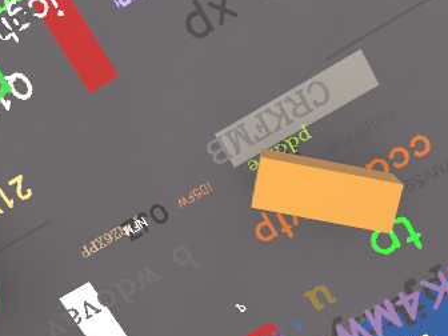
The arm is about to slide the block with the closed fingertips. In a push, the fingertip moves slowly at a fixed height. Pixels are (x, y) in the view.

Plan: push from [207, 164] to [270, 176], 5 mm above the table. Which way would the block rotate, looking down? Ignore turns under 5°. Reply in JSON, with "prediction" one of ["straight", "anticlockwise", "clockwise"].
{"prediction": "straight"}
